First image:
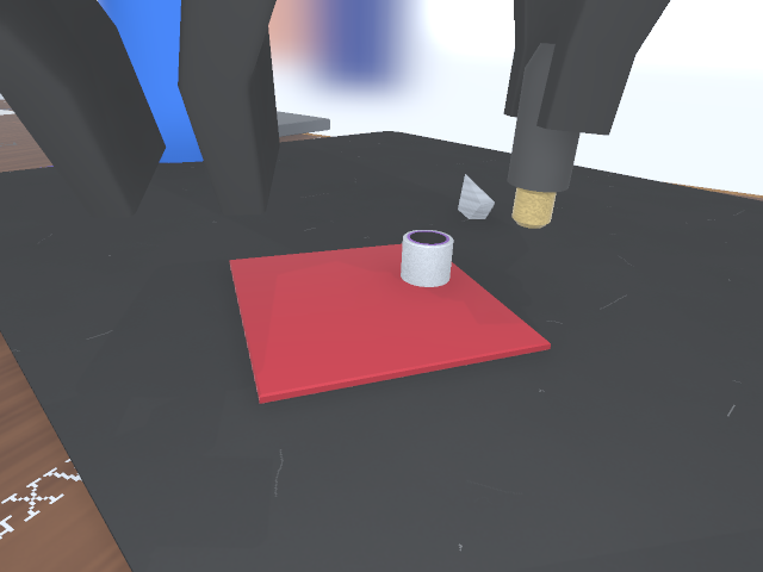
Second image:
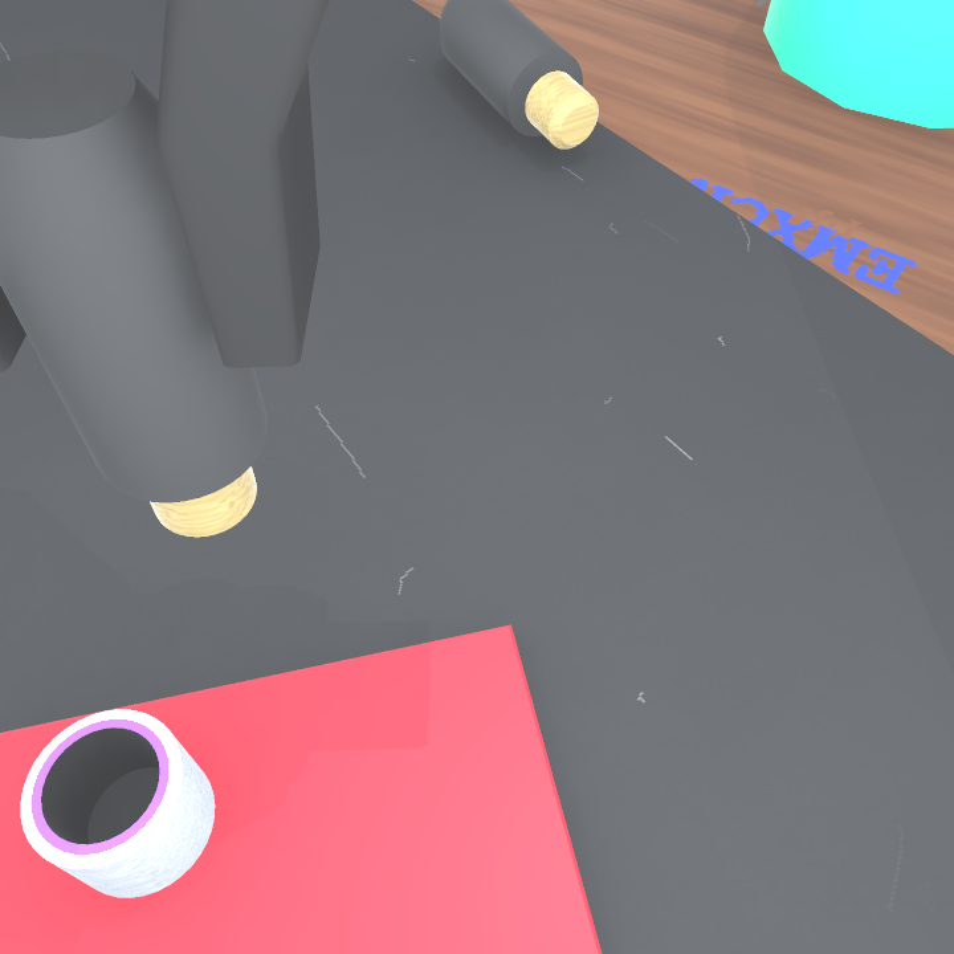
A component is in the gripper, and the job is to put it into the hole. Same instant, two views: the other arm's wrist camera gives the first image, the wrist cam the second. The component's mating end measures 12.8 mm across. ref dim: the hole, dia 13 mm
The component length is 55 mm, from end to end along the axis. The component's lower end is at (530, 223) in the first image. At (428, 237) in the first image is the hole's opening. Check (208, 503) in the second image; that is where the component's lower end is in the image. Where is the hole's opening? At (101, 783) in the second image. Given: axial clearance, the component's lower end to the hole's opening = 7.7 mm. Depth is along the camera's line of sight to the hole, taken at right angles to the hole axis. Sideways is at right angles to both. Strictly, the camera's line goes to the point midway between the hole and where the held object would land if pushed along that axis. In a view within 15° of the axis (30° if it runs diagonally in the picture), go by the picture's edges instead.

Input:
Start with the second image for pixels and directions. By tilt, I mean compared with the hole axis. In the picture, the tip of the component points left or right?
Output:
left
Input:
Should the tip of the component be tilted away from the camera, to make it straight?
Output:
No
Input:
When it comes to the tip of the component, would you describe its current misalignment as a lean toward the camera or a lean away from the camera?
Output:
Away
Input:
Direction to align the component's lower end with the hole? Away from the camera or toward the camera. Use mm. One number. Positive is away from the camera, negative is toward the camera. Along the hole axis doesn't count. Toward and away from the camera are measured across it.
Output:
-20.1
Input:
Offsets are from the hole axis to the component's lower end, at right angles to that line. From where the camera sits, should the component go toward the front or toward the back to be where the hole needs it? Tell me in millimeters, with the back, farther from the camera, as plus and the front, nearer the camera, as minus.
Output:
-20.1 mm
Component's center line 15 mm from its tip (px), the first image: (538, 180)
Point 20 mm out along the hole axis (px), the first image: (432, 181)
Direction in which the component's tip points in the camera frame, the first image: [-0.04, 0.89, 0.45]
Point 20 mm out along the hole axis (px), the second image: (24, 716)
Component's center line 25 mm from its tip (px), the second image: (156, 366)
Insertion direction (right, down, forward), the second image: [0.01, 0.60, 0.80]
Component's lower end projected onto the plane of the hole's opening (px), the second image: (223, 536)
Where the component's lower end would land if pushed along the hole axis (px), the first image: (526, 245)
